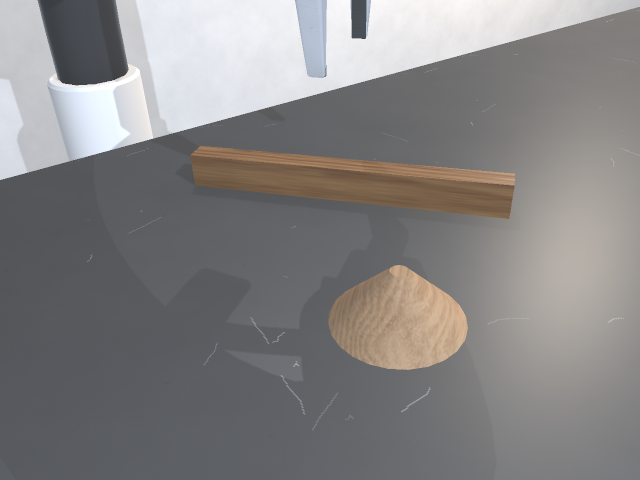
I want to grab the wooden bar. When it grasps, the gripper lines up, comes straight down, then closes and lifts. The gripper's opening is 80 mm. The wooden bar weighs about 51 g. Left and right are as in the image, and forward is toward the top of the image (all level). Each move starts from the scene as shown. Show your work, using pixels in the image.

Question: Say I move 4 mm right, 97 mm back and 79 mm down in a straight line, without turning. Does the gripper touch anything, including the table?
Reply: Path of the gripper's tip: (340, 55) to (354, 253)
Height above the table: 95 mm to 16 mm
Nothing is in the way.
Answer: No.

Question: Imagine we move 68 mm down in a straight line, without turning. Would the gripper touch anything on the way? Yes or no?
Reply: Path of the gripper's tip: (340, 55) to (341, 157)
Height above the table: 95 mm to 27 mm
Nothing is in the way.
Answer: No

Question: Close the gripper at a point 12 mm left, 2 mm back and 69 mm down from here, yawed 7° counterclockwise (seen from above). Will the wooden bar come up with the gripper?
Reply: Open fingertips: (309, 188) and (334, 137)
Their height above the table: 26 mm
Way in: clear.
Between the pads: nothing. They close 2 mm short of it.
Answer: No

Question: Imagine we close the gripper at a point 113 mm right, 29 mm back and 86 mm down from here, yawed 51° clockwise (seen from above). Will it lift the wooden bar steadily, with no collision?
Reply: Open fingertips: (464, 209) and (571, 186)
Their height above the table: 9 mm
Way in: clear.
The fingers overlap it by 15 mm from their tips.
They only catch its edge, so the first finger pushes it aside.
Answer: No

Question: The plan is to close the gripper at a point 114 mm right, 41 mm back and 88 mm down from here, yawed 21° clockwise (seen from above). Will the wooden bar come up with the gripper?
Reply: Open fingertips: (497, 238) and (552, 186)
Their height above the table: 6 mm
Way in: clear.
Between the pads: nothing. They close 3 mm to the side of it.
Answer: No.

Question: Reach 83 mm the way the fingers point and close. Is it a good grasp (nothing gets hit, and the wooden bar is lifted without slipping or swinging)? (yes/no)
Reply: Open fingertips: (323, 206) and (358, 154)
Their height above the table: 12 mm
Way in: clear.
The fingers overlap it by 12 mm from their tips.
Width at the pads: 16 mm
Once gripped, the pads press on it head-on.
Weight: about 51 g
Center of mass: (344, 179), 3 mm horizontally from the middle of where it's gripped
The pads can hold that.
Answer: yes

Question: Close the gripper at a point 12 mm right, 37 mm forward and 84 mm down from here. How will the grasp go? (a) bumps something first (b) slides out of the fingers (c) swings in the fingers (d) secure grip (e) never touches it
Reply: Open fingertips: (340, 180) and (370, 135)
Their height above the table: 11 mm
Way in: a finger hits the wooden bar at (346, 164).
Answer: a

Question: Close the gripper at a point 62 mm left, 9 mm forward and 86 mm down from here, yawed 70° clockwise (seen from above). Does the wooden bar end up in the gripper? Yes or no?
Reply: Open fingertips: (195, 180) and (309, 176)
Their height above the table: 8 mm
Way in: a finger hits the wooden bar at (309, 155).
Answer: No
